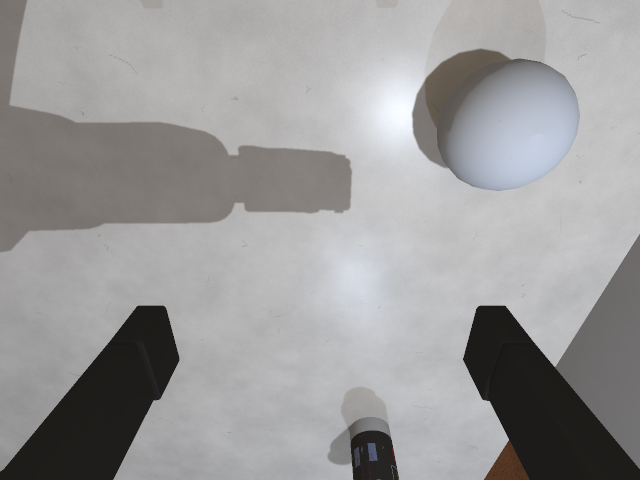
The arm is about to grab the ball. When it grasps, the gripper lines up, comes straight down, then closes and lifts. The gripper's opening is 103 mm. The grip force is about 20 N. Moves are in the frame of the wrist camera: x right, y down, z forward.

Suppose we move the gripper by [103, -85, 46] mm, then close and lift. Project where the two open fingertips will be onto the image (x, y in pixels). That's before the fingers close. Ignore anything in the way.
[425, 132] and [637, 132]

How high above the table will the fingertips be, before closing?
64 mm

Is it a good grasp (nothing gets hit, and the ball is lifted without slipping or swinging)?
No.

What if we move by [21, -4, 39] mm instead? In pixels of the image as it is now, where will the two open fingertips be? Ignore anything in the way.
[255, 302] and [476, 302]

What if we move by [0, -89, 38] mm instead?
[209, 119] and [432, 118]

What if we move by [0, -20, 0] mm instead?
[173, 276] and [468, 277]

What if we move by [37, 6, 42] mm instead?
[290, 322] and [507, 322]

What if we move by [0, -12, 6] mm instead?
[180, 296] and [461, 296]

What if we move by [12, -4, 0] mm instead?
[206, 323] and [501, 323]

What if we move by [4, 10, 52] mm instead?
[226, 325] and [429, 325]

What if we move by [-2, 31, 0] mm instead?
[169, 423] and [464, 423]
